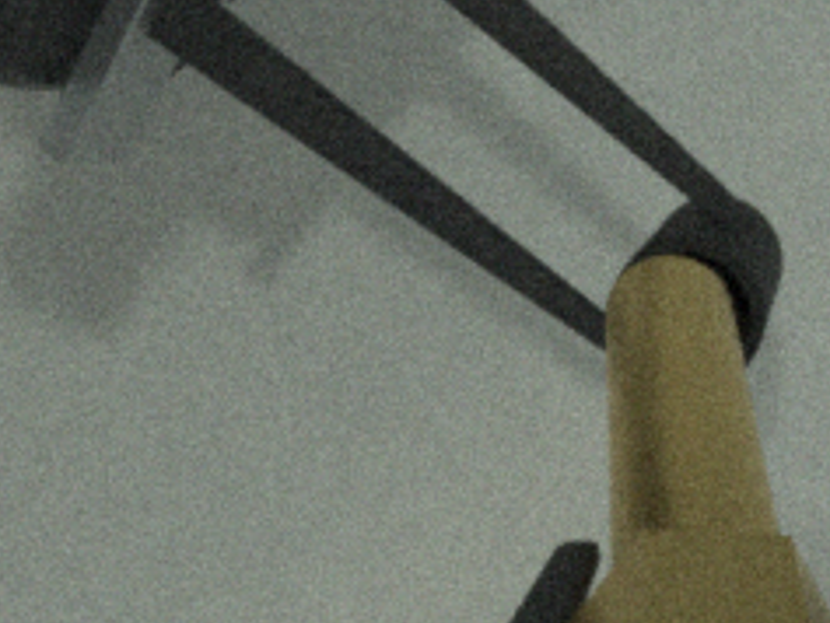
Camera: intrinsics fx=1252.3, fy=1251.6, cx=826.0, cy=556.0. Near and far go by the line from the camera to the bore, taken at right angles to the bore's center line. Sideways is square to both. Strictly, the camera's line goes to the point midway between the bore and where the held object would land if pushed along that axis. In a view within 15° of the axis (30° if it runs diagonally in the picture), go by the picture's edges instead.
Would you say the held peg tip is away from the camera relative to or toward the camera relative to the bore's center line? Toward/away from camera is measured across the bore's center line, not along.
Toward
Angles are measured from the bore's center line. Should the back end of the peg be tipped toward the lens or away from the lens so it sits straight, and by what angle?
Toward the lens, 4.8°
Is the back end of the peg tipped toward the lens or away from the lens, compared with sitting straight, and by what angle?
Away from the lens, 4.8°
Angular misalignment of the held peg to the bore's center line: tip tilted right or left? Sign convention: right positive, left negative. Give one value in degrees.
-15.3
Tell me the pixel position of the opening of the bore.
[687, 315]
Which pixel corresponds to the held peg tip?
[669, 316]
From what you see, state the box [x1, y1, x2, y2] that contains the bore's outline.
[624, 251, 751, 377]
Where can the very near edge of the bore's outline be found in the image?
[719, 261]
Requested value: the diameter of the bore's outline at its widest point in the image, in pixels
129 px
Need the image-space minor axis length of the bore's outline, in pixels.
122 px
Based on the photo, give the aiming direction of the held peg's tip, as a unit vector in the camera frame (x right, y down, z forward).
[-0.15, -0.59, 0.80]
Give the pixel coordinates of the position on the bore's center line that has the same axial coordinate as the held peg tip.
[676, 336]
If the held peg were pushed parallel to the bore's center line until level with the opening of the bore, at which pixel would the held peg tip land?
[681, 296]
